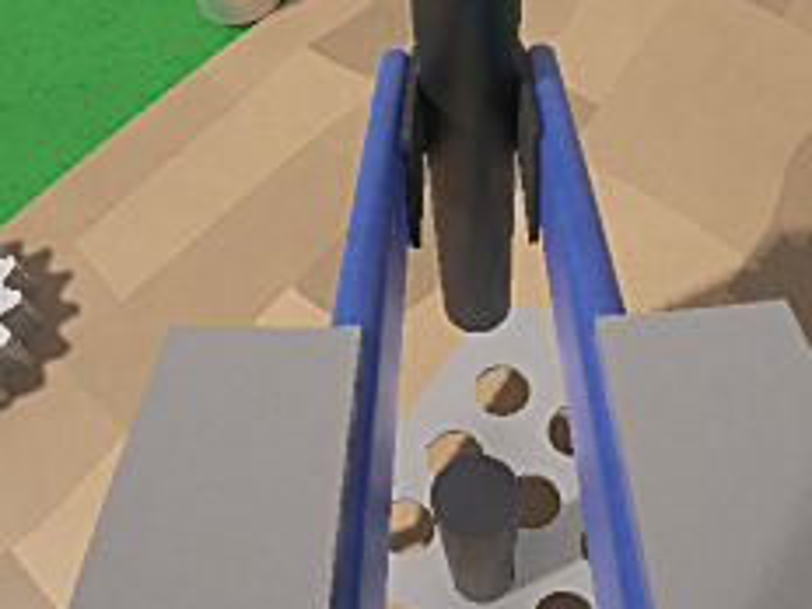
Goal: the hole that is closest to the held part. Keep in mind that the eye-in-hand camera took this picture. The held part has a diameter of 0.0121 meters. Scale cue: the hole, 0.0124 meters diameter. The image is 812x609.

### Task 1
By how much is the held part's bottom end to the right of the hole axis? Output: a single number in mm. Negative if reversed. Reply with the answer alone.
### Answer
-4.7
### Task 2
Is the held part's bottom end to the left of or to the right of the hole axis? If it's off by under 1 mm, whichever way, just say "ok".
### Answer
left
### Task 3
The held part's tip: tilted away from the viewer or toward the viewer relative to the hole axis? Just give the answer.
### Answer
away
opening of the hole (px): (502, 390)
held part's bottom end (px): (477, 302)
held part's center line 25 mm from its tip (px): (474, 230)
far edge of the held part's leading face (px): (476, 273)
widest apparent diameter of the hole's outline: 56 px
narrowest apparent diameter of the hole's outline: 51 px
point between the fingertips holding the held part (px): (469, 93)
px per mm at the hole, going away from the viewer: 4.1
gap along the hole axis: 39.8 mm
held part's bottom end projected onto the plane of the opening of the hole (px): (480, 388)
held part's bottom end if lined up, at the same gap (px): (503, 305)
